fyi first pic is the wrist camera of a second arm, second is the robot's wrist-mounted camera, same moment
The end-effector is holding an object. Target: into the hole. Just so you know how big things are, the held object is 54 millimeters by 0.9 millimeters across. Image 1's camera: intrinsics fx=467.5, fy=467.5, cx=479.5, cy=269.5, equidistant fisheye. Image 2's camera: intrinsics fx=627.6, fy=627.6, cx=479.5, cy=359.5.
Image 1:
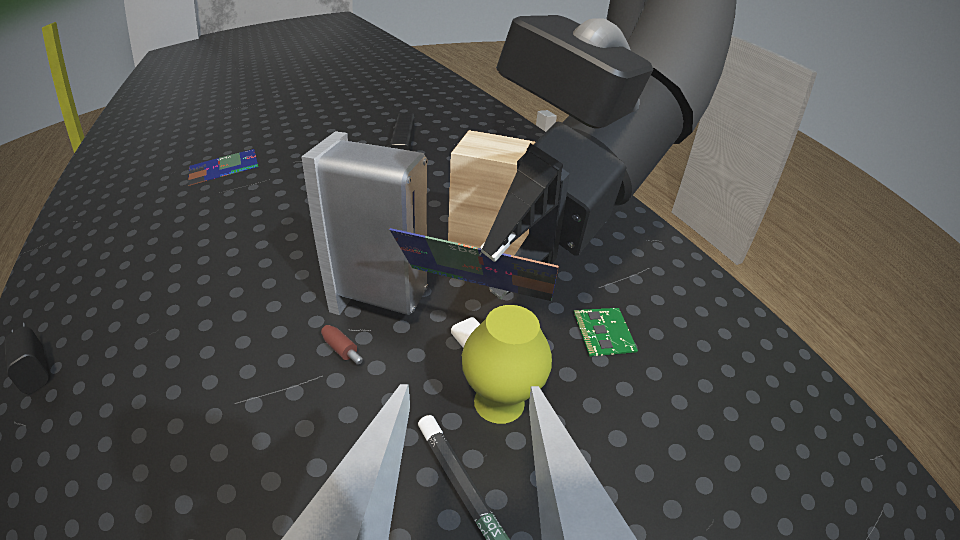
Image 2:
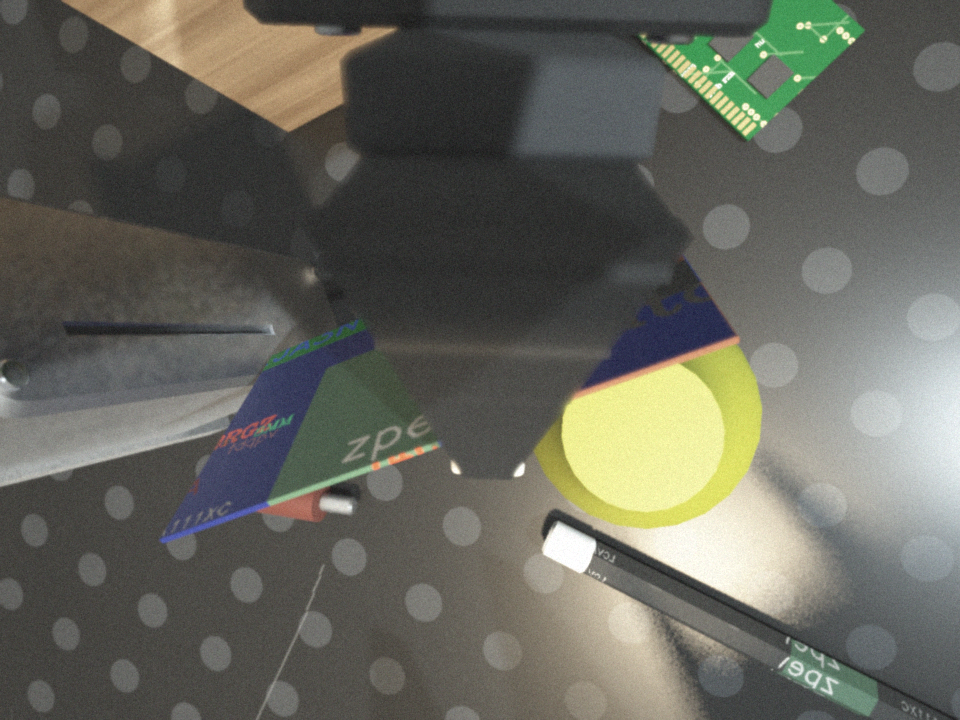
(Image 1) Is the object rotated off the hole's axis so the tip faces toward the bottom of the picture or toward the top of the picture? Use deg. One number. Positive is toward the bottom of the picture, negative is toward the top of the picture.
0

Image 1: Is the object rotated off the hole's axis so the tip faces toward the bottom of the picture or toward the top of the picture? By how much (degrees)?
0°

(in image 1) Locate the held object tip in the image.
[401, 249]

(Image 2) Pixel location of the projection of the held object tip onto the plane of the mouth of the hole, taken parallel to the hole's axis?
[222, 433]

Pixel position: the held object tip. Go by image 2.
[227, 431]

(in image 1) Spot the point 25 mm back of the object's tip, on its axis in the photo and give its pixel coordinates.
[444, 259]

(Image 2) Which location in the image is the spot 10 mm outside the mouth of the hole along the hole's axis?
[235, 310]

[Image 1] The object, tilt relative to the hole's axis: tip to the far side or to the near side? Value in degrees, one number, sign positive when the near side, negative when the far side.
0

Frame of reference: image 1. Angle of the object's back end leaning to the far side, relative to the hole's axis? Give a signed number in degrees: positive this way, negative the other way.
0

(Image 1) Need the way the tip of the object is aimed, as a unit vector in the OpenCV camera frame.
[-0.96, -0.22, 0.17]

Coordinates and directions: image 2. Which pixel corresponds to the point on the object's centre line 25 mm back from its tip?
[342, 386]

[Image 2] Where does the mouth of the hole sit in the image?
[192, 329]

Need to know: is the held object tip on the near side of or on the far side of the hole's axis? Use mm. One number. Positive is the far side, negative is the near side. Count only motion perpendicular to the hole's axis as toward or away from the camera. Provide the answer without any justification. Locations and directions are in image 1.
-17.0

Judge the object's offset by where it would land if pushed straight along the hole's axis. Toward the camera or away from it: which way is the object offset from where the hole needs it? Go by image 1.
Toward

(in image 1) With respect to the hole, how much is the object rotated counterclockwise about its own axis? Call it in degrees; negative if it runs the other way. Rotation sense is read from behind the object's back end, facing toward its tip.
+30

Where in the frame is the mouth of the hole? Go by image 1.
[414, 231]

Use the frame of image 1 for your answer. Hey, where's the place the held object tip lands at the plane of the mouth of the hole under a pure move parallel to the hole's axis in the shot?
[399, 249]

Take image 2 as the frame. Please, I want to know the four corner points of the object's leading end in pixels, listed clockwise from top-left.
[269, 358], [271, 361], [166, 536], [162, 532]

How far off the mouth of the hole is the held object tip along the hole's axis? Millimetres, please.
1.2 mm

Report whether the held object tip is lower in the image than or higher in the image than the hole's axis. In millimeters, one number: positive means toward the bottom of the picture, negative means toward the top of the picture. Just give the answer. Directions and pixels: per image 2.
+20.0

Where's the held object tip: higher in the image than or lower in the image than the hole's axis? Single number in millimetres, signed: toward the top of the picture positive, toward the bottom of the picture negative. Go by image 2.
-20.0
